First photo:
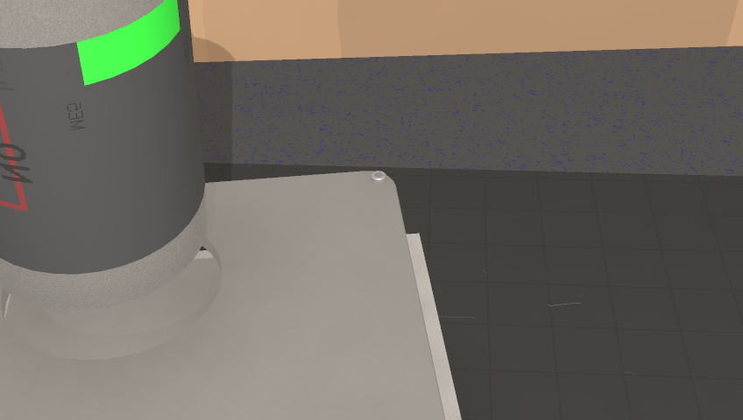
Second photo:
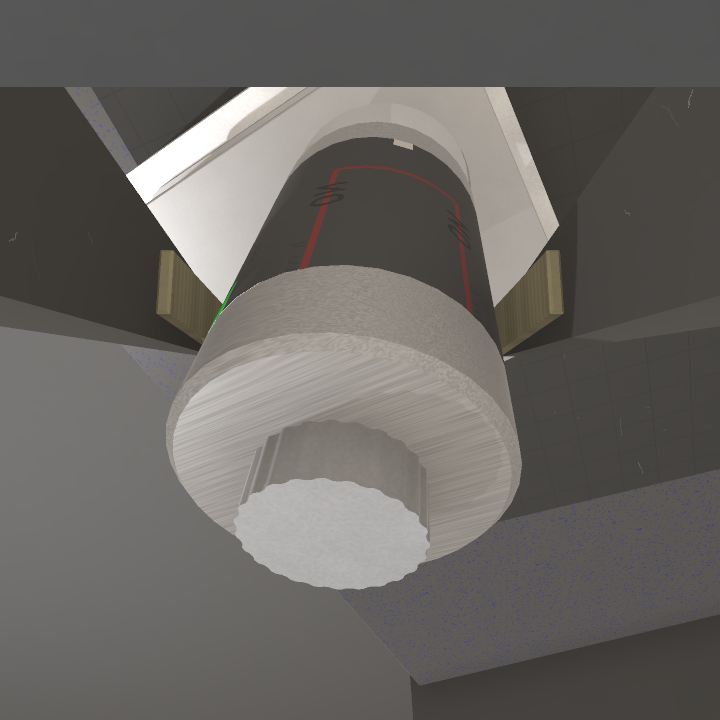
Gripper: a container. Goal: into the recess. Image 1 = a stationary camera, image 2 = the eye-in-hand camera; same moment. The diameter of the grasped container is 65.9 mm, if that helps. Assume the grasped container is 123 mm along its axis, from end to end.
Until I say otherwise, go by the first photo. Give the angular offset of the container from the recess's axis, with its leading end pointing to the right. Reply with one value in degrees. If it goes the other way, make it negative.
-1
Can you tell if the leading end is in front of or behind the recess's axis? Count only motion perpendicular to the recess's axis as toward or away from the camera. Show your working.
The first photo: leading end at x=95, y=228, recess at x=112, y=281
The second photo: leading end at x=376, y=221, recess at x=381, y=200
Let g be the gap along the axis, d the offset away from the first photo's camera, and s the offset to the right in the first photo
s ≈ -1.6 mm
In the first photo it looks 16.2 mm out along the axis: 0.77 g + 0.64 d = 16.2
In the second photo it looks -2.4 mm across the axis (right is positive): 0.81 d + 0.59 s = -2.4
Solving: g = 22.5 mm, d = -1.8 mm
=> In front
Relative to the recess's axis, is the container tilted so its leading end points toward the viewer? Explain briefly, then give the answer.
If it were straight, the container would be seen about 53° from end-on
It's seen about 46° from end-on
Its rear end leans 53 - 46 = 7° toward the viewer, so its leading end points away from the viewer
=> No
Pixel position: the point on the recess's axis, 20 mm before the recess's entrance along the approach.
x=101, y=230
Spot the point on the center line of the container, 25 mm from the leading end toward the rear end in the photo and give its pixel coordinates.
x=83, y=165
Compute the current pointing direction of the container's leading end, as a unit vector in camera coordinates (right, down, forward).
[-0.04, 0.71, 0.70]
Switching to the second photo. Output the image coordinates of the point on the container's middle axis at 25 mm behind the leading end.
x=371, y=256
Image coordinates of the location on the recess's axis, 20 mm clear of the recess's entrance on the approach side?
x=383, y=217
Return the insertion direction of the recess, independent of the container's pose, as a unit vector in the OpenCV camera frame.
[0.00, -0.56, 0.83]
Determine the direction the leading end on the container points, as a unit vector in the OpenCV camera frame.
[0.09, -0.63, 0.77]
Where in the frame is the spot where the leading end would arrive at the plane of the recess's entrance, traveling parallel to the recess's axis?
x=375, y=200
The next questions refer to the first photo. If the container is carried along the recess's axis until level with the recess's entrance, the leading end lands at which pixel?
x=108, y=286
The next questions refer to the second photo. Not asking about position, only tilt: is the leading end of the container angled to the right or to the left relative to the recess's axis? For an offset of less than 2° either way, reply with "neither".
Right
